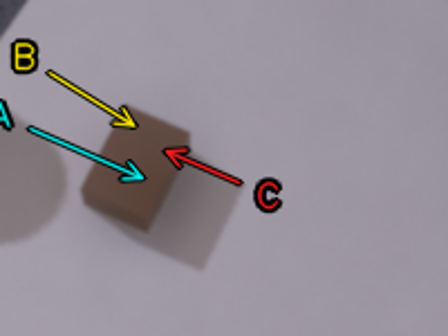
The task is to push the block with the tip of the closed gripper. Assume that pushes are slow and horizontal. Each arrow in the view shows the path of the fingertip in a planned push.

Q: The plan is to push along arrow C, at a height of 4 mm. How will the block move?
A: It slides, and turns counterclockwise by about 25° (seen from above).
